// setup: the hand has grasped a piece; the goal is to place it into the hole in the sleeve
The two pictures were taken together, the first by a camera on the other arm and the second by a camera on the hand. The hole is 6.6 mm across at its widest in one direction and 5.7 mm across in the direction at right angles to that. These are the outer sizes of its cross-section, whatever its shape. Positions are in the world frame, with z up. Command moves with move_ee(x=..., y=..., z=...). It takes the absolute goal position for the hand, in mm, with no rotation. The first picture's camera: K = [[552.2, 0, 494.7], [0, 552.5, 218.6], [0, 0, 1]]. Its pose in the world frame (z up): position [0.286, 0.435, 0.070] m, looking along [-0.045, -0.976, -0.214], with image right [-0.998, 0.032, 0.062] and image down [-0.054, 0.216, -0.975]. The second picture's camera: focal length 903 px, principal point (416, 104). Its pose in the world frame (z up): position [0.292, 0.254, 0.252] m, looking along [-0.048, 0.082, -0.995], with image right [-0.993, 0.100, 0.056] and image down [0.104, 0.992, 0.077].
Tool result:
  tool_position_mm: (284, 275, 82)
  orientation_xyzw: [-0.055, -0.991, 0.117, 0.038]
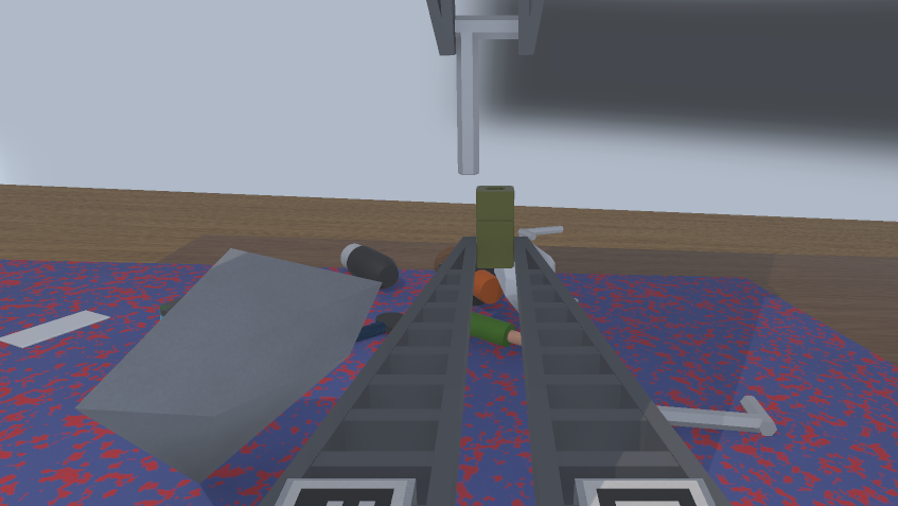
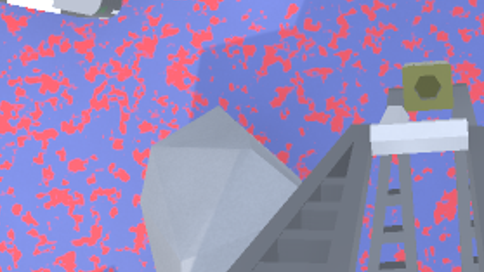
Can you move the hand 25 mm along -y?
move_ee(x=284, y=250, z=82)
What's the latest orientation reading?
[-0.055, -0.991, 0.117, 0.038]
